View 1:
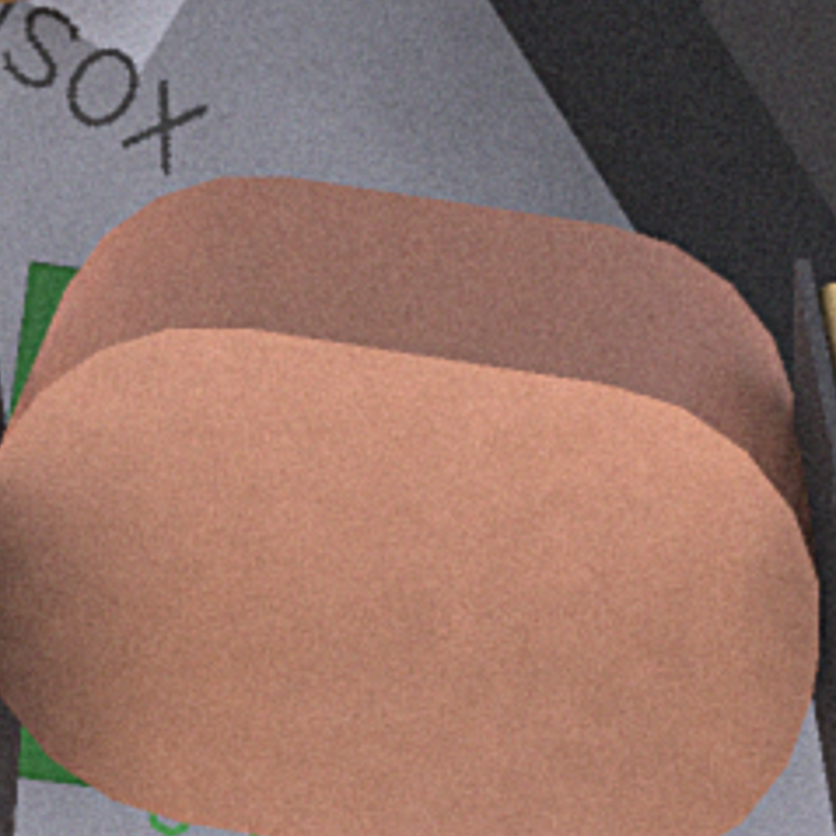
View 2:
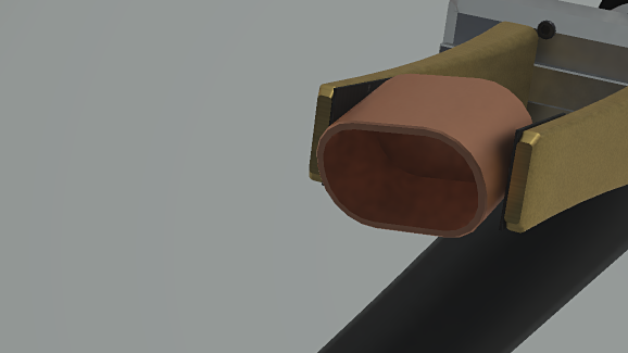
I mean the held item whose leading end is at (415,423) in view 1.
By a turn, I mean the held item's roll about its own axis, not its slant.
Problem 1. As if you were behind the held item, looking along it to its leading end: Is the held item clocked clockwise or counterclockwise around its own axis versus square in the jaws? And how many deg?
Clockwise, 10.7°

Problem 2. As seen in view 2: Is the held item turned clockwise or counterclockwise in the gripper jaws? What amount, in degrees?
Counterclockwise, 10.7°

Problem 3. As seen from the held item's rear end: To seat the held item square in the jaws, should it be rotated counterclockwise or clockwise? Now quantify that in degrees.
Counterclockwise, 10.7°

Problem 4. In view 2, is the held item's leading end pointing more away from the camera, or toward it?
Toward

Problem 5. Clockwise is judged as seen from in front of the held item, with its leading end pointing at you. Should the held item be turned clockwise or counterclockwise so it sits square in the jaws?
Clockwise
